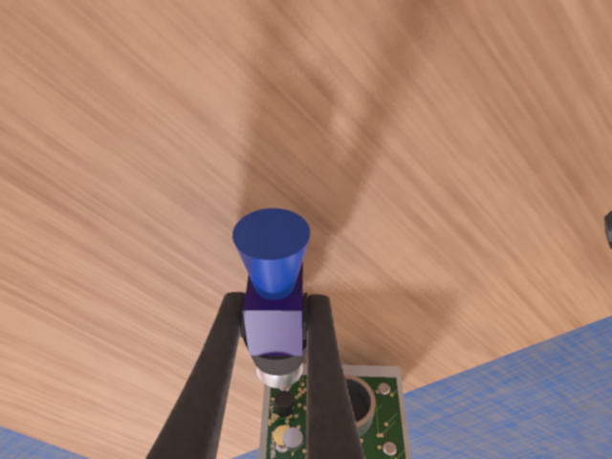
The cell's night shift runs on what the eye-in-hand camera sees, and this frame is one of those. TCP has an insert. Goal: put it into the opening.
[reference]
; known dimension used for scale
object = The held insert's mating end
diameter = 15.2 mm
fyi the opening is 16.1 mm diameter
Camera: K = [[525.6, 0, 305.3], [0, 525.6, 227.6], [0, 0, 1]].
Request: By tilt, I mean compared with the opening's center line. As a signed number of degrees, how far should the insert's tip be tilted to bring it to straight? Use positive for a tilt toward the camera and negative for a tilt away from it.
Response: -3°

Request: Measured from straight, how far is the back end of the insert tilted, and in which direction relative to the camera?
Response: 3°, away from the camera

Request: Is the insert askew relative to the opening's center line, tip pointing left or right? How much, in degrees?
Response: 2° right
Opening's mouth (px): [346, 400]
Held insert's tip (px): [279, 368]
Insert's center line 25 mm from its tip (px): [276, 319]
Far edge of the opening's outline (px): [347, 379]
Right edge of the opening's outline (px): [369, 402]
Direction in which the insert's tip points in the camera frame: [0.00, 0.75, 0.66]
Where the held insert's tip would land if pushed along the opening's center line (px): [280, 397]
